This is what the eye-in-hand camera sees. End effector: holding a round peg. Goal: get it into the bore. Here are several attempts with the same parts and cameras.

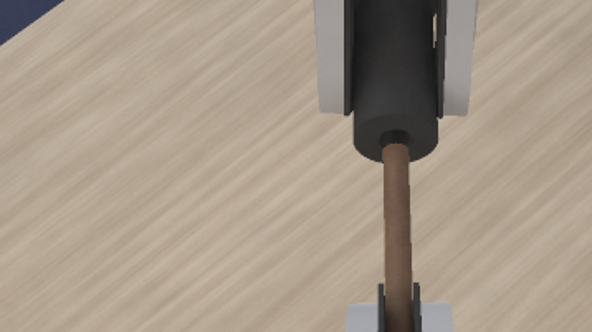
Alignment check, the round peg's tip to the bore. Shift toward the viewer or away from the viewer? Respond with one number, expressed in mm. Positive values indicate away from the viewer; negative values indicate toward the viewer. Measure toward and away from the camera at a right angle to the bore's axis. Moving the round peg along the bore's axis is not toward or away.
0
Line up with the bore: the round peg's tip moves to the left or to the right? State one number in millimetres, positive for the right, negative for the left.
0
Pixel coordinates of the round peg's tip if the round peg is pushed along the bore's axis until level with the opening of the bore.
(395, 140)

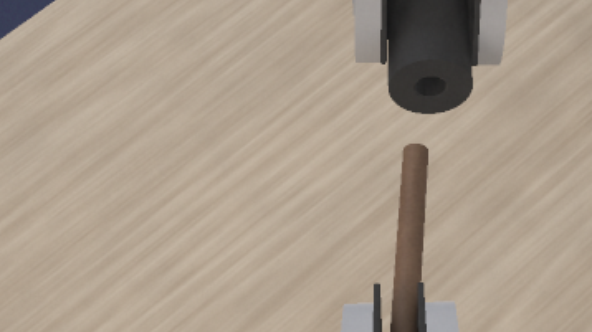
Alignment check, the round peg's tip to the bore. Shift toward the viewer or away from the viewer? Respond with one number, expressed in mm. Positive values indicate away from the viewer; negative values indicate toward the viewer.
-2
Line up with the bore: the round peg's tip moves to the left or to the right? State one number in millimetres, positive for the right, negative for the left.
3
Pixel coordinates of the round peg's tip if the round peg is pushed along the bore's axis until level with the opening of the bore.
(414, 94)

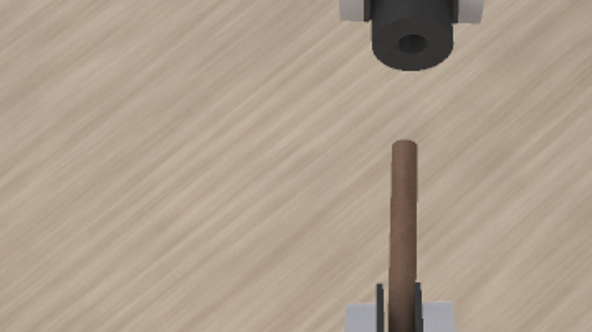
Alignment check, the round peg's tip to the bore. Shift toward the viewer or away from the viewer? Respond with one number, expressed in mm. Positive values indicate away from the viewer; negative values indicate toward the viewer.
2
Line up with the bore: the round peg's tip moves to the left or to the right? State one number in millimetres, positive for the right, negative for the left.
2
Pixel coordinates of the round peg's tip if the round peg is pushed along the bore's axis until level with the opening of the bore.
(402, 40)

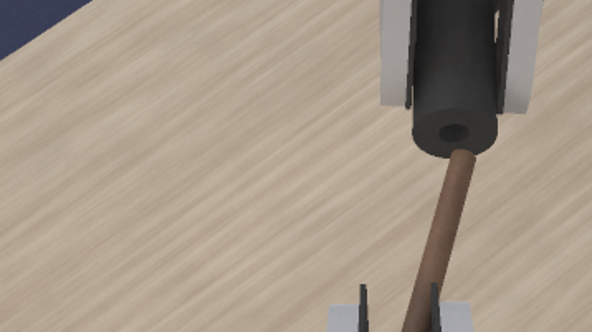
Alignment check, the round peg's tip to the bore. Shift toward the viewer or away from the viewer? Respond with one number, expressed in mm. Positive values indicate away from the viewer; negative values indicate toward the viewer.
0
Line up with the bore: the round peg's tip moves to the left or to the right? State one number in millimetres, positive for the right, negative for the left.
-2
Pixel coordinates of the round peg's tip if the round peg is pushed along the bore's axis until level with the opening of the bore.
(463, 135)

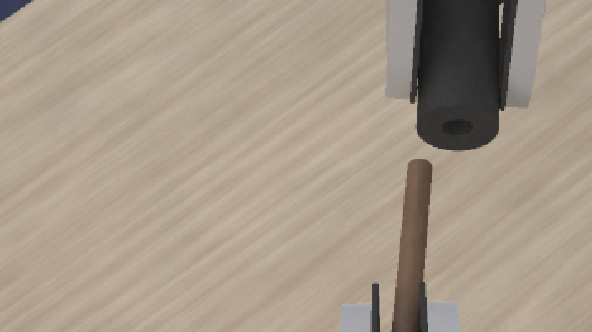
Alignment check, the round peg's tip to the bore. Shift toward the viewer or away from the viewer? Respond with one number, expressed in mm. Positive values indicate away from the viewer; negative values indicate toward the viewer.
-1
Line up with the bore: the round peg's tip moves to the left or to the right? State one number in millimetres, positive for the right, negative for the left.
6
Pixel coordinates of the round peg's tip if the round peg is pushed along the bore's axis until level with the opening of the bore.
(421, 129)

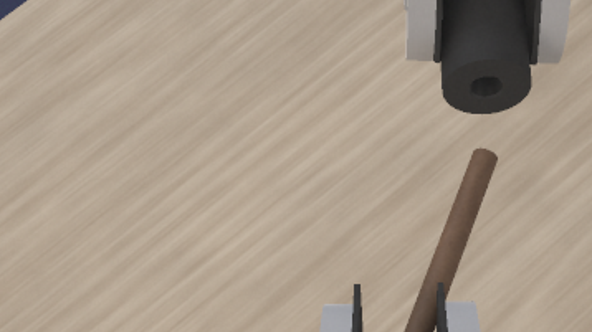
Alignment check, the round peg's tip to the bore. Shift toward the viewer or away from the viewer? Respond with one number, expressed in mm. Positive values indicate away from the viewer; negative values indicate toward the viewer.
-6
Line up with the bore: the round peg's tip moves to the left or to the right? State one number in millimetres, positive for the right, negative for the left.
1
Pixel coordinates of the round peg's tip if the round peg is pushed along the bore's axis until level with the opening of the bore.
(482, 111)
